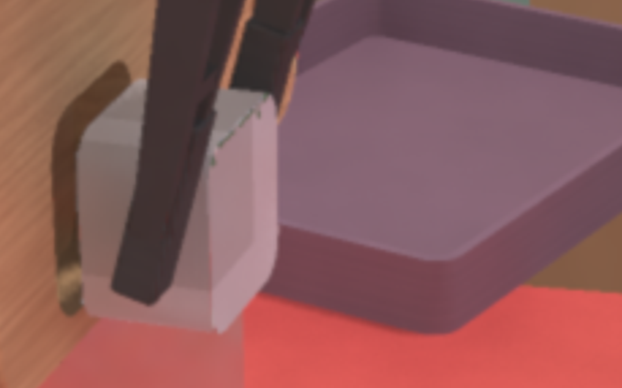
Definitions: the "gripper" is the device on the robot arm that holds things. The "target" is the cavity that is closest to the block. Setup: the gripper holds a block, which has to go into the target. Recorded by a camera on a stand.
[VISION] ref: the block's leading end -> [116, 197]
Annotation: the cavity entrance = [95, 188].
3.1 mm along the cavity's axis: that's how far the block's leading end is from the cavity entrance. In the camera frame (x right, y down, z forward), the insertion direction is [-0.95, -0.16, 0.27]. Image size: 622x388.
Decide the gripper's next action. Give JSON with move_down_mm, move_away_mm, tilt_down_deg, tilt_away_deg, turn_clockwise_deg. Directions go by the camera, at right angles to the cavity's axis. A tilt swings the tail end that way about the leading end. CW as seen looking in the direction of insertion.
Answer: {"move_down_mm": -0.9, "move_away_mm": -1.0, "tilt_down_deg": 0, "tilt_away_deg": 0, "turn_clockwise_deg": 0}

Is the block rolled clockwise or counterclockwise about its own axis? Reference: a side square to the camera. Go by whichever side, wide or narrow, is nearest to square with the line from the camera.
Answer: Counterclockwise
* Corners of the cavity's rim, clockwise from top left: [48, 122], [131, 46], [137, 247], [58, 332]
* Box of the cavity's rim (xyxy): [48, 46, 137, 332]
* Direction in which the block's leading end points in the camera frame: [-0.95, -0.16, 0.27]
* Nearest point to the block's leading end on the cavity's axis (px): [114, 190]
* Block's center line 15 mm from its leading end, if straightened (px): [209, 209]
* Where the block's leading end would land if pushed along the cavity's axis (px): [97, 194]
